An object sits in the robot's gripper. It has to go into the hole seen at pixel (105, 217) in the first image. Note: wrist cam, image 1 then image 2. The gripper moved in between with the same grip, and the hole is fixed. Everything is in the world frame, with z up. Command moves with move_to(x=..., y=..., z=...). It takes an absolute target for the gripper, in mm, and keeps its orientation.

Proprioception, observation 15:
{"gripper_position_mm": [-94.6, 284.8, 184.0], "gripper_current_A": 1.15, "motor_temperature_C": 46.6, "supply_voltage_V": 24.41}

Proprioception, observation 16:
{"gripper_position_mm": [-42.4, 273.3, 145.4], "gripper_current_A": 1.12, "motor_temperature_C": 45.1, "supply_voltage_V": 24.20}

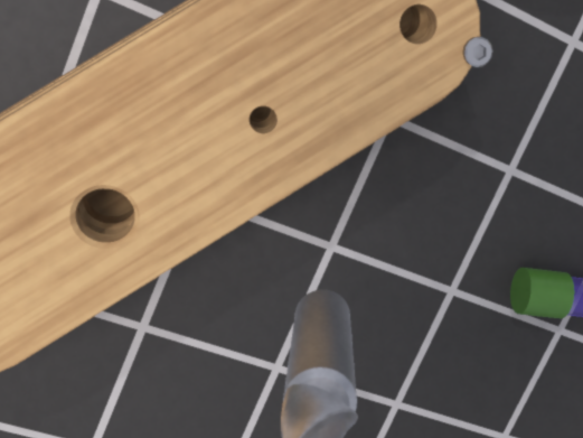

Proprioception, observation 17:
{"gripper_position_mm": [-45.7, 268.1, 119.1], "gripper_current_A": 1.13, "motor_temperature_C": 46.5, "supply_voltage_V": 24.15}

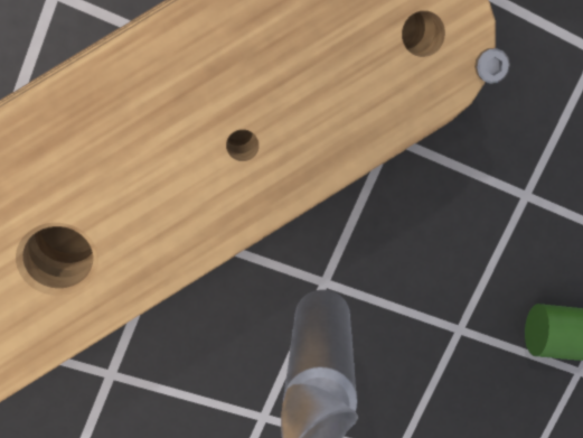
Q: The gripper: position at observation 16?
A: [-42.4, 273.3, 145.4]
